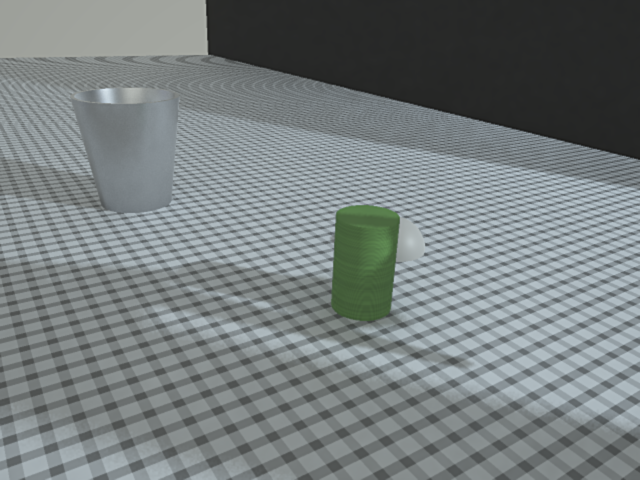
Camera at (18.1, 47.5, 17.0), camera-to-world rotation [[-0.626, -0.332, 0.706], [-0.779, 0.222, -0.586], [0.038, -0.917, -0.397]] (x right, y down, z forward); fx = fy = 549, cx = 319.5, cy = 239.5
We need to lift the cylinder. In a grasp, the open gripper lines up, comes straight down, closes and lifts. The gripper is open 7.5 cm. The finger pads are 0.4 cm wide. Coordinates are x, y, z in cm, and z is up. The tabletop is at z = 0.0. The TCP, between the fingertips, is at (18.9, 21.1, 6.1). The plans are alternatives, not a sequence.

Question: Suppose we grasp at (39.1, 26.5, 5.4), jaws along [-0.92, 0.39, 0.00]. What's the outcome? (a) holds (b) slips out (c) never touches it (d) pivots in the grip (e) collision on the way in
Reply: a

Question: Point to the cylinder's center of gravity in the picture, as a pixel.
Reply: (364, 262)

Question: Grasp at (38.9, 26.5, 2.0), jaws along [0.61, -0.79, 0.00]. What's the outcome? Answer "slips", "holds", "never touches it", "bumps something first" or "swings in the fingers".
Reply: holds

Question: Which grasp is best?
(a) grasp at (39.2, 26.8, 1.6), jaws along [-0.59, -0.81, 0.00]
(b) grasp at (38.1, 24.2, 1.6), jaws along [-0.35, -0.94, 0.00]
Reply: (a)

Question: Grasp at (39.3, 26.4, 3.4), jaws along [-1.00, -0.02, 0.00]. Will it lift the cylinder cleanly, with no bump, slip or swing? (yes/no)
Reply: yes

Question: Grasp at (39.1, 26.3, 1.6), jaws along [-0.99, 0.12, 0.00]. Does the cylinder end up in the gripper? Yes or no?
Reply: Yes

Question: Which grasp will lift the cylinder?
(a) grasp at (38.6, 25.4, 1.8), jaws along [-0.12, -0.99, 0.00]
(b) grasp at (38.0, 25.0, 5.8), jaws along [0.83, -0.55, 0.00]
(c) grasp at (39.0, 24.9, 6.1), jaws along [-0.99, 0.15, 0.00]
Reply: (a)
